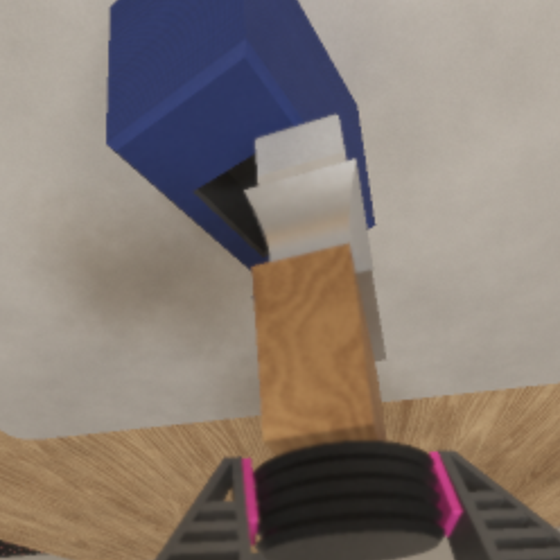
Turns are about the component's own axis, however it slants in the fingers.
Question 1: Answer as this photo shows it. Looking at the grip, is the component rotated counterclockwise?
Yes
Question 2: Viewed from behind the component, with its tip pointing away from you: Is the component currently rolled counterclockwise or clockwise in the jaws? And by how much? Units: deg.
Counterclockwise, 21 deg
